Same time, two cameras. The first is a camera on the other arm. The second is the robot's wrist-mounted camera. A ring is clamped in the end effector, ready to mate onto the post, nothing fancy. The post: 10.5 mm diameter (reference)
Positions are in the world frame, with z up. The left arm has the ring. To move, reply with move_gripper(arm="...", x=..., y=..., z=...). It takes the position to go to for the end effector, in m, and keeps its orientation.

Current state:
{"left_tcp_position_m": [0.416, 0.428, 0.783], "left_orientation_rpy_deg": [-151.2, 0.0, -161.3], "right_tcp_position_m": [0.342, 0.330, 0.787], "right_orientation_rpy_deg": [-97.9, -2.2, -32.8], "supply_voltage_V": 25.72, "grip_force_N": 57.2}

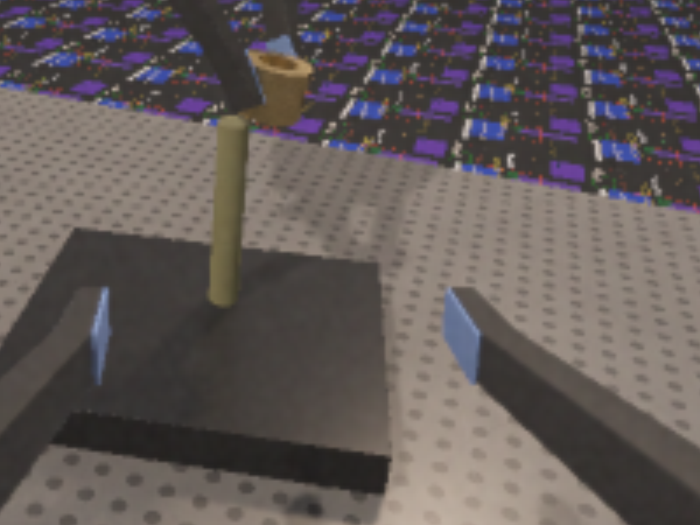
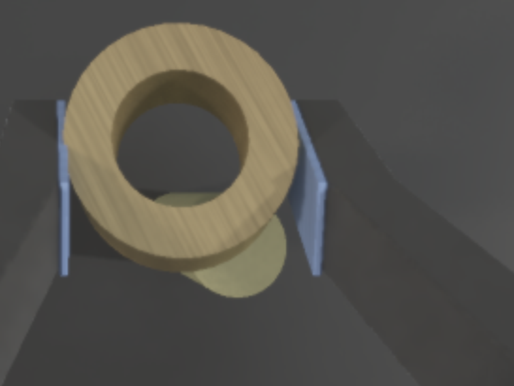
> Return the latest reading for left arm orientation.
[-151.2, 0.0, -161.3]
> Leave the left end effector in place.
move_gripper(arm="left", x=0.416, y=0.428, z=0.783)
